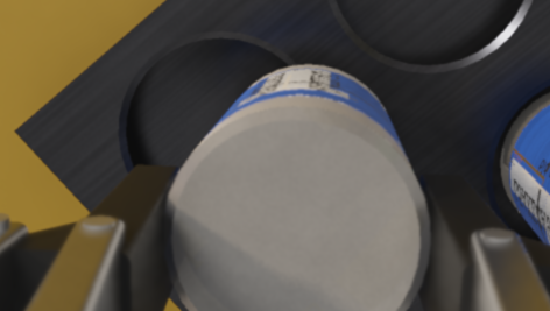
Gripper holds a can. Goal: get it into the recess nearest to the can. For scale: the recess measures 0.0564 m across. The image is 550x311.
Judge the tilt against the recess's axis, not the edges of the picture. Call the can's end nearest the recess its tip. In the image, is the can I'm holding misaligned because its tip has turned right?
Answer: Yes
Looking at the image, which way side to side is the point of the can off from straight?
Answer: Right
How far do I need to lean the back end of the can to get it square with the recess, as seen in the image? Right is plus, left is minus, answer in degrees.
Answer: 2.3°
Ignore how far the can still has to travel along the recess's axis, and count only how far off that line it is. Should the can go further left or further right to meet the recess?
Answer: left
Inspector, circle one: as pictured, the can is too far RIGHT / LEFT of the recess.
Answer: Right
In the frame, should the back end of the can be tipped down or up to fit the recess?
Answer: down
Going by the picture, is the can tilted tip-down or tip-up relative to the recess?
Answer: tip-down
